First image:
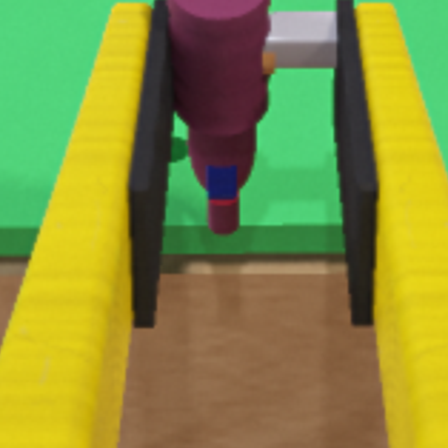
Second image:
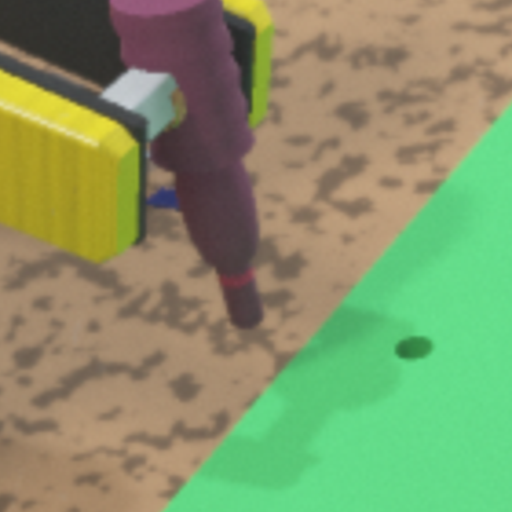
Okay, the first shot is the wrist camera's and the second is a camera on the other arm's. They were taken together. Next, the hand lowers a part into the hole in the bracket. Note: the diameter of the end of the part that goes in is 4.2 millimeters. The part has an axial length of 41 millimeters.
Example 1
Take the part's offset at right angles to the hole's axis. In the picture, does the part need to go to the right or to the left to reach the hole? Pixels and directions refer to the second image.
It needs to go to the right.
